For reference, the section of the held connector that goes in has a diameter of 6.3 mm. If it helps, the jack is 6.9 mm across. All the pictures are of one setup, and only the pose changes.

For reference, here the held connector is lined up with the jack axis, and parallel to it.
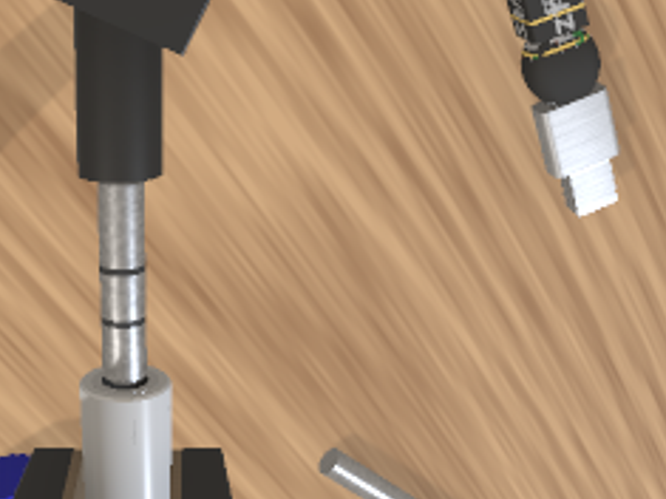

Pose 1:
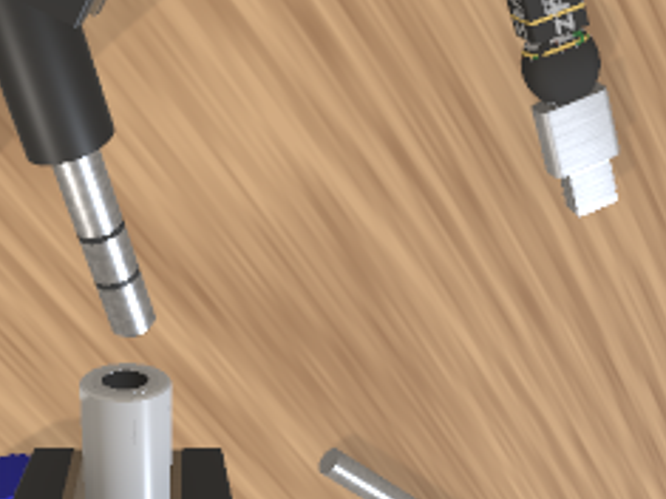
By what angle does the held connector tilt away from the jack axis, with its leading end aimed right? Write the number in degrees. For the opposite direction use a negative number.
15
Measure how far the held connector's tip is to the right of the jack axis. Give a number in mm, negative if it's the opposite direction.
1.6
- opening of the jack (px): (125, 380)
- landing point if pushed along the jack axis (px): (136, 383)
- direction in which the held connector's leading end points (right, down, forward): [0.24, 0.76, 0.61]
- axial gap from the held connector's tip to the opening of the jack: 8.6 mm

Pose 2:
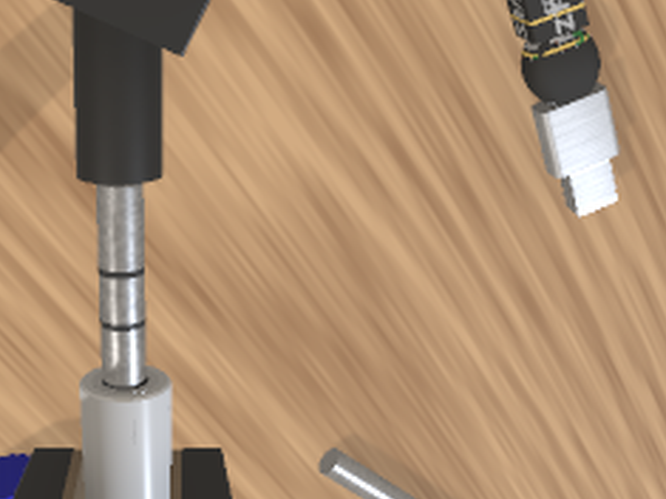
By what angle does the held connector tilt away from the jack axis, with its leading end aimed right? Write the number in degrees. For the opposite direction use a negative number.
0
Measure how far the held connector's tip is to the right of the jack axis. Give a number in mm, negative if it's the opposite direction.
-0.1
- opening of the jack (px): (125, 380)
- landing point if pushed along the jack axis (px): (124, 383)
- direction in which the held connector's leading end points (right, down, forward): [0.00, 0.93, 0.37]
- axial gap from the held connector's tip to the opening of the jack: 0.2 mm

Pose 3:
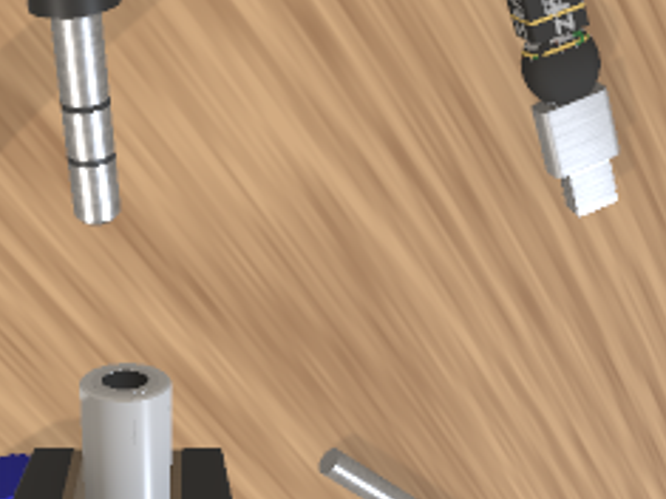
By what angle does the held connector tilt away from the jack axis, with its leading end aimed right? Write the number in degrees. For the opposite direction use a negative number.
4
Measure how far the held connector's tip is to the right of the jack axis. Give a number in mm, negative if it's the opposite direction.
-3.1
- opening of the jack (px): (125, 380)
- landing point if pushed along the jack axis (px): (103, 380)
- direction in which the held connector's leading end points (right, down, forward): [0.06, 0.81, 0.58]
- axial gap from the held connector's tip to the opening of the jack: 24.2 mm
